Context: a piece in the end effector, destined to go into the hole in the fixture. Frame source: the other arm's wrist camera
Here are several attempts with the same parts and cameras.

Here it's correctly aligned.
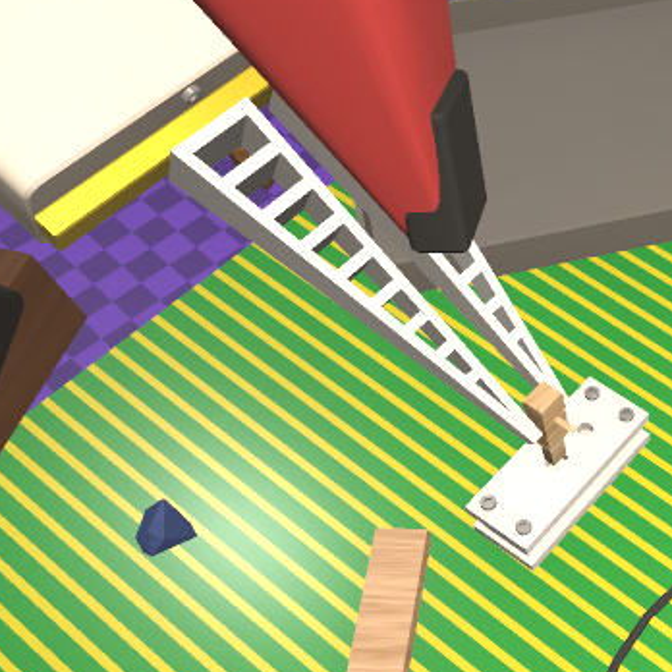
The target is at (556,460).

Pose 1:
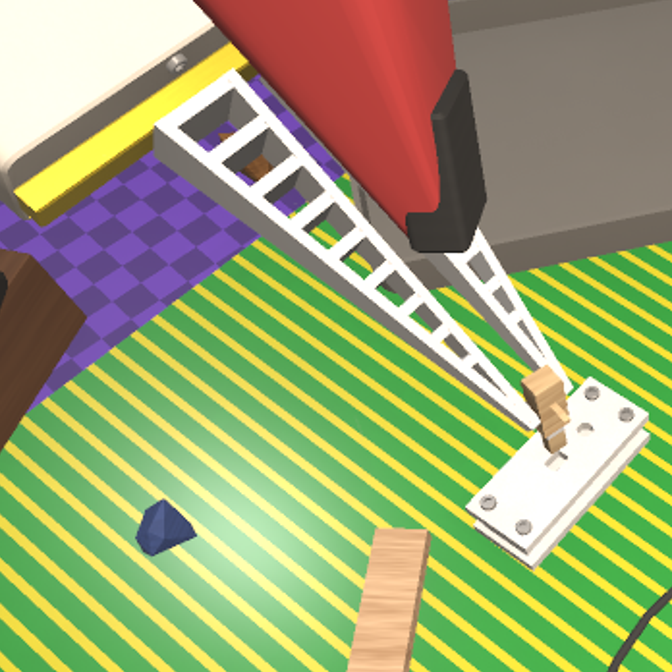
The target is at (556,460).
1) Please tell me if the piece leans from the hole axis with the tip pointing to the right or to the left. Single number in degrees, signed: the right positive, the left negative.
0
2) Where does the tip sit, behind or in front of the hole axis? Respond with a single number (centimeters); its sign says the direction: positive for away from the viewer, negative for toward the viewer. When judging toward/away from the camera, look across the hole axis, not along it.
-0.10
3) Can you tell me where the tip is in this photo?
(555,445)
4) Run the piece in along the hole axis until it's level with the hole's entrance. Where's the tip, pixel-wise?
(559,462)

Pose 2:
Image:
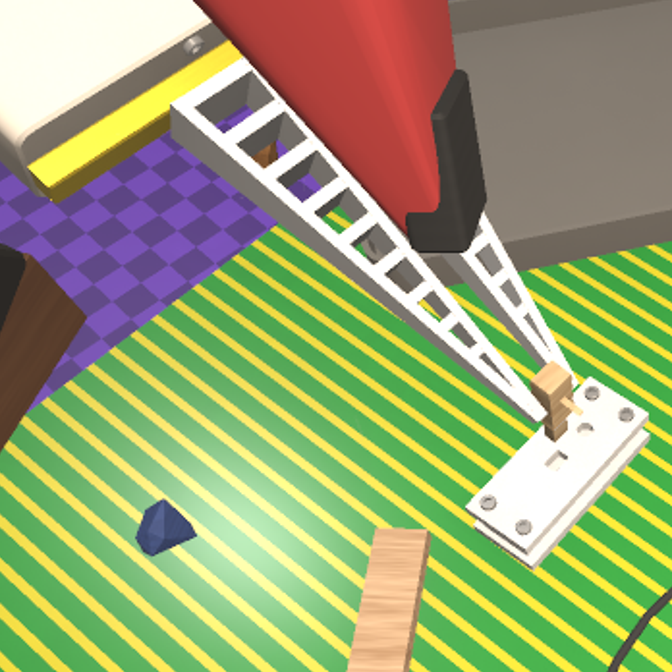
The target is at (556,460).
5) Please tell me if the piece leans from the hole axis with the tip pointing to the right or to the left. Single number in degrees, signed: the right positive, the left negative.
-3
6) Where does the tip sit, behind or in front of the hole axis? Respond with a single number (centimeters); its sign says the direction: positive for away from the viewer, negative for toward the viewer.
0.27
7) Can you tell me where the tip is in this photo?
(556,432)
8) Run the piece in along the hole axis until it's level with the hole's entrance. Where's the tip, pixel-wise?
(560,452)

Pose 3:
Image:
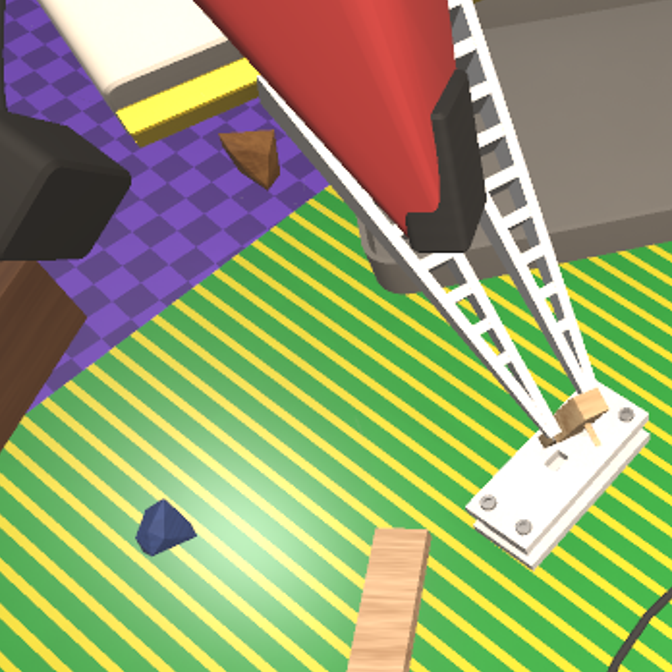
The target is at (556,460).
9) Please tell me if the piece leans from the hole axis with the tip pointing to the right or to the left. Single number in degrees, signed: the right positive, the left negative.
-26
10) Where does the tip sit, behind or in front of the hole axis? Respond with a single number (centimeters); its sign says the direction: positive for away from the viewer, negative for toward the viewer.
0.21
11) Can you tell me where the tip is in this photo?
(548,439)
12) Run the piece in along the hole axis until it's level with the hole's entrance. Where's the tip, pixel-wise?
(552,455)

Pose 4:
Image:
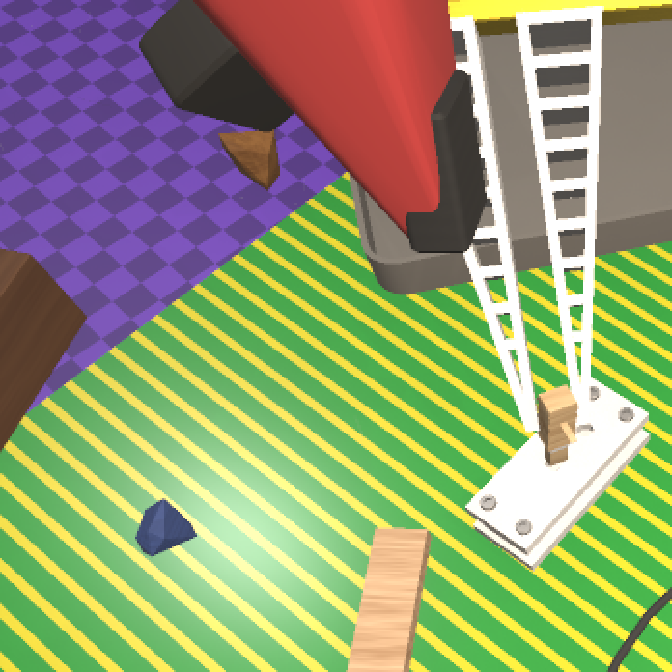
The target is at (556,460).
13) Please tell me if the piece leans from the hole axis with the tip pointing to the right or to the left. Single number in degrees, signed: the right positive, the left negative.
-8
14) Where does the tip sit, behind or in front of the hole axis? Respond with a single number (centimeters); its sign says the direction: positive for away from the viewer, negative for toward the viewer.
0.03
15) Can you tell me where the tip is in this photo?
(555,458)
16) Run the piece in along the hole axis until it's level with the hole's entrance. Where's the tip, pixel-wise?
(556,459)

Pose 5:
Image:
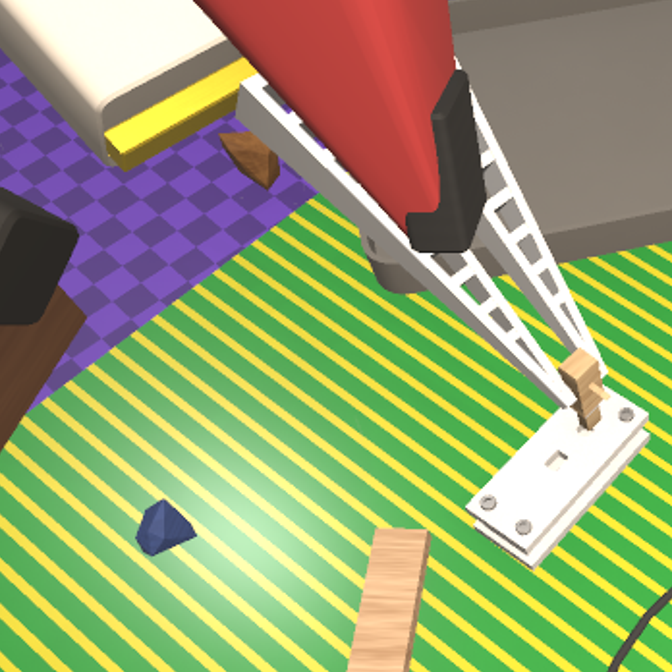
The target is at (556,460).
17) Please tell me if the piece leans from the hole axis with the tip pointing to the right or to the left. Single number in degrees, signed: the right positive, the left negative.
2
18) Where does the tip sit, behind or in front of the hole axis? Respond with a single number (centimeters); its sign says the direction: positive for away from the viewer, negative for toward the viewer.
0.90
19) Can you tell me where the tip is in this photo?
(590,421)
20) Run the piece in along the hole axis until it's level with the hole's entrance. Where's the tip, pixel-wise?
(592,431)

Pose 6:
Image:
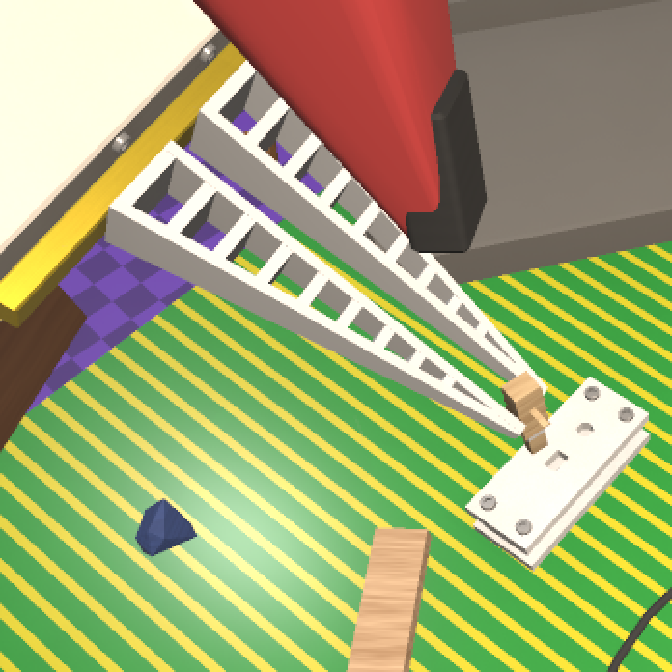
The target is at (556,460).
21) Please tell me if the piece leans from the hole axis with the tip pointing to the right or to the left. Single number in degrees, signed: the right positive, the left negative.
0
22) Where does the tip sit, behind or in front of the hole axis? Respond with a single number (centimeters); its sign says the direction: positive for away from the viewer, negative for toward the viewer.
0.63
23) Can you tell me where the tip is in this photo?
(536,445)
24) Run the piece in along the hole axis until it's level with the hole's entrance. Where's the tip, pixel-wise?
(537,448)

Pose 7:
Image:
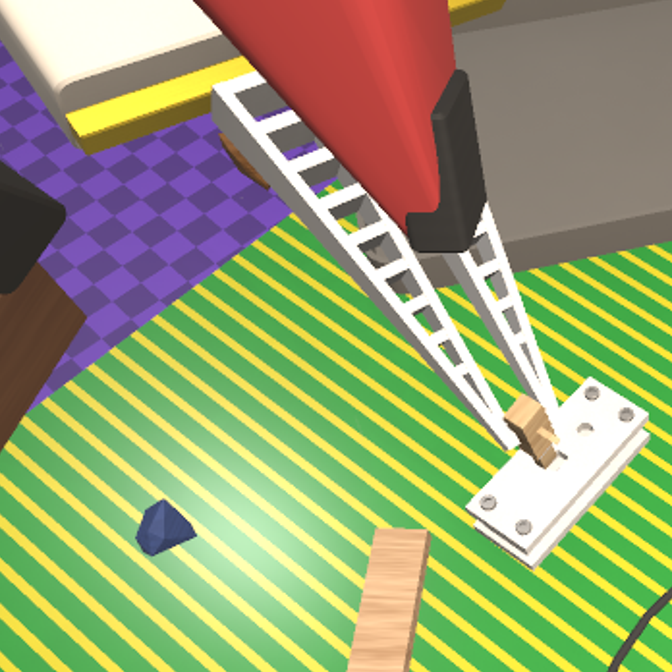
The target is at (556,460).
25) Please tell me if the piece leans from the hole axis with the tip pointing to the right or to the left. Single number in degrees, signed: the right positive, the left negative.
6
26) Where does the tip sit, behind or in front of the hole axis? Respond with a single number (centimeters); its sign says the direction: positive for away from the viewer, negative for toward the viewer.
-0.26
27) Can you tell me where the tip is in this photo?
(546,459)
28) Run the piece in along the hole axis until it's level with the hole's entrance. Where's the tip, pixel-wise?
(548,468)
